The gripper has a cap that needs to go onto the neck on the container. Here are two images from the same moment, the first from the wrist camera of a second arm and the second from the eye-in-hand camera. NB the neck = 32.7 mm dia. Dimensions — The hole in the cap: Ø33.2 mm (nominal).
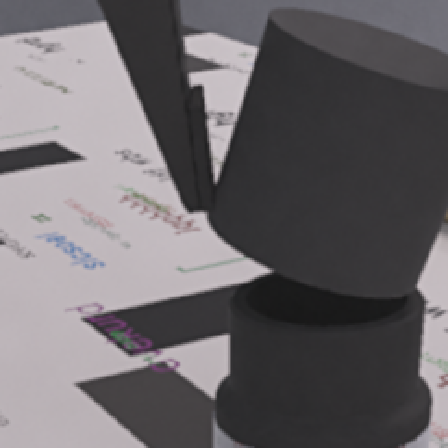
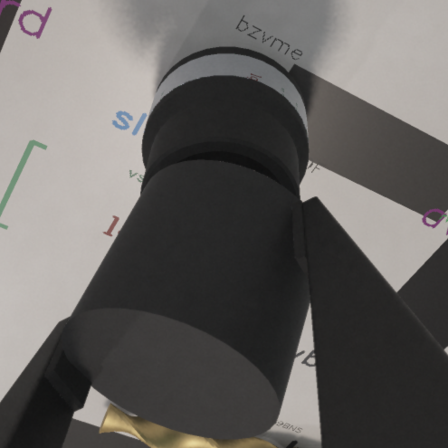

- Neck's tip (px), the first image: [326, 296]
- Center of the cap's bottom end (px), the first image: [311, 248]
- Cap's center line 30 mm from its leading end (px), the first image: [379, 62]
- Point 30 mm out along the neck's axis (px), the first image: [333, 110]
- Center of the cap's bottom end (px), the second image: [231, 229]
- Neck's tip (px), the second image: [220, 205]
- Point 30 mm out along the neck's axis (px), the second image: [208, 320]
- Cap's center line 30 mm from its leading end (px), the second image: [172, 368]
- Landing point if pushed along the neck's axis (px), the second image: [233, 203]
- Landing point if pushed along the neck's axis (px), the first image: [310, 295]
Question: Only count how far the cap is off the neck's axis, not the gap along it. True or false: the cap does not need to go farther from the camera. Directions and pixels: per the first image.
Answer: True
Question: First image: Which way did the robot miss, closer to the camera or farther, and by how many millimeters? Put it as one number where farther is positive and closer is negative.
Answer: +1 mm
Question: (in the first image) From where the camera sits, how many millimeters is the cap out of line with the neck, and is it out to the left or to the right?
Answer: 3 mm, to the left
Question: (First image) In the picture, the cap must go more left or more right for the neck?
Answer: More right
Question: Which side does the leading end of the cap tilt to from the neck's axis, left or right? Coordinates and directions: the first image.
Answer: Left
